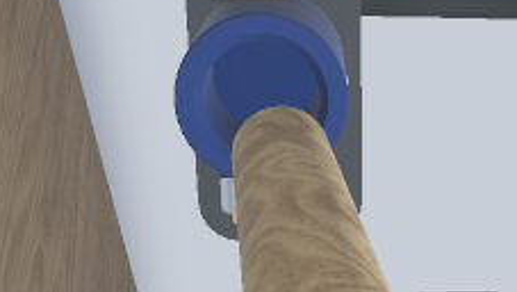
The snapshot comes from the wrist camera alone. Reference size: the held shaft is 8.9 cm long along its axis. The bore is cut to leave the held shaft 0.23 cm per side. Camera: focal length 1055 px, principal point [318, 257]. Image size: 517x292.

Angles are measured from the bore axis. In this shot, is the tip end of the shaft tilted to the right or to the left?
It's tilted to the left.
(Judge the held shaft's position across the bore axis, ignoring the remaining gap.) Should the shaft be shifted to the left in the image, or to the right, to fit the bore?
It should be shifted to the left.
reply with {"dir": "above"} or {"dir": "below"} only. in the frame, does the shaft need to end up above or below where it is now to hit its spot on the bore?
{"dir": "above"}
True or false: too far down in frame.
True
